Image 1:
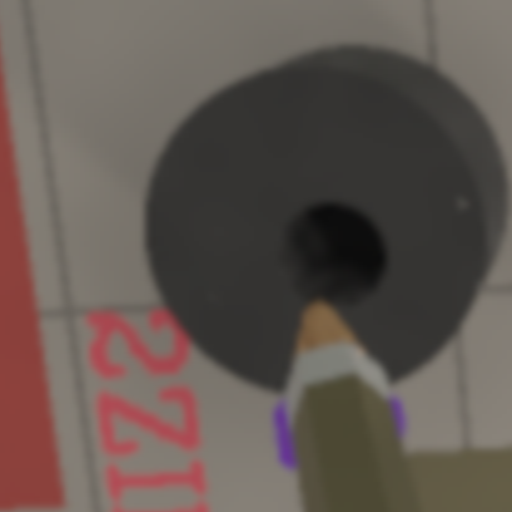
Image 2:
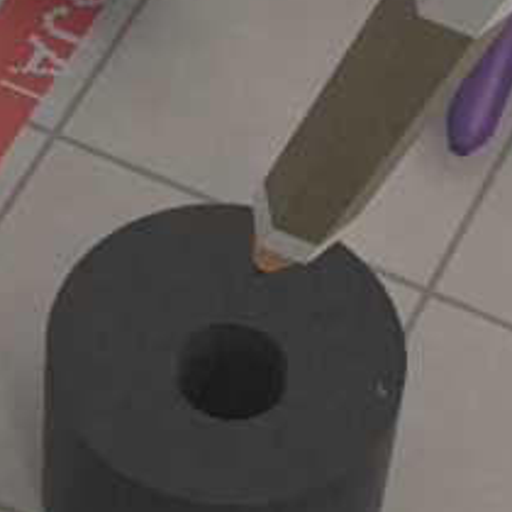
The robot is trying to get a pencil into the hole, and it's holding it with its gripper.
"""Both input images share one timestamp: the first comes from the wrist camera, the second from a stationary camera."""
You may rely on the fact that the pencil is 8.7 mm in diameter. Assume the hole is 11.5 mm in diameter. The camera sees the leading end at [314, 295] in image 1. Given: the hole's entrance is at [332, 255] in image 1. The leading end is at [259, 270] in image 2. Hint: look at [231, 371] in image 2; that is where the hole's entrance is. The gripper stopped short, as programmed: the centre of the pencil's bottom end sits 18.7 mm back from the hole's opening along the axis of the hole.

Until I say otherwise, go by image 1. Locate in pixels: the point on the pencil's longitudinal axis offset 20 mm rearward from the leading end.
[336, 395]
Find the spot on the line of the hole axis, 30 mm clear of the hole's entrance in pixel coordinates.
[269, 322]
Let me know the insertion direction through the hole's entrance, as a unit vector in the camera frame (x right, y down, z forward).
[0.00, -0.23, 0.97]
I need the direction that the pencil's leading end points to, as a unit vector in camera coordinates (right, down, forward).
[-0.27, -0.44, 0.86]
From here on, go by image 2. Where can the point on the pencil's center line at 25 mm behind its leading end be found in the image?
[313, 194]
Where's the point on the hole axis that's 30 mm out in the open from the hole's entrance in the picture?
[250, 191]
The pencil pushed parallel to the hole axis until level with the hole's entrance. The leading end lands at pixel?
[246, 379]
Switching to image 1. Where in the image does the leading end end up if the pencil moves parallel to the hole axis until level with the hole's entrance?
[349, 256]
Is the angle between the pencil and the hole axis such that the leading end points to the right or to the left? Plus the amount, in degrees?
Left, 15.4°
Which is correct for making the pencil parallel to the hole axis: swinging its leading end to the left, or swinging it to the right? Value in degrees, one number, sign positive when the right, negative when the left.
15.4
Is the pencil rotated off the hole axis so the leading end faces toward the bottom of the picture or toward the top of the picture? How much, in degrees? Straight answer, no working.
Up, 13.3°
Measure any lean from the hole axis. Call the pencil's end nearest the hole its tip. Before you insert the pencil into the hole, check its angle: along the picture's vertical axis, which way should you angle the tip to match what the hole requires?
Down
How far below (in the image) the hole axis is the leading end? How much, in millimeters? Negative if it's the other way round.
0.1
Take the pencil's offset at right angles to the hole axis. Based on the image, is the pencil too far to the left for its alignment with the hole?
No
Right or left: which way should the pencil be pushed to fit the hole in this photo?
It should be pushed to the left.
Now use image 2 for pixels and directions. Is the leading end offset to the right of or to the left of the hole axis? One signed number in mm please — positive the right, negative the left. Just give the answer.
1.6
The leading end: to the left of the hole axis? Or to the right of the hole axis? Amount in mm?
Right, 1.6 mm
